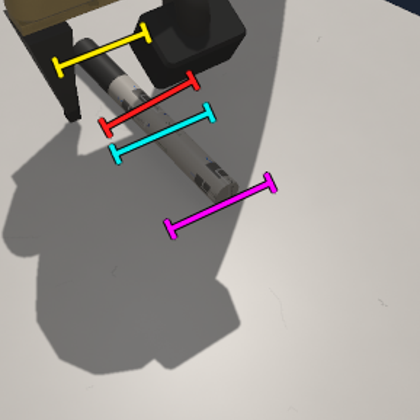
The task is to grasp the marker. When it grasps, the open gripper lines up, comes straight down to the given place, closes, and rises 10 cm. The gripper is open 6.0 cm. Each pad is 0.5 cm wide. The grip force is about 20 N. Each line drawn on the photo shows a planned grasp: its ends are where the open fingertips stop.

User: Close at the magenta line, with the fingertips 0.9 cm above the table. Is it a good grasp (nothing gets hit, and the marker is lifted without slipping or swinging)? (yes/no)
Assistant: no
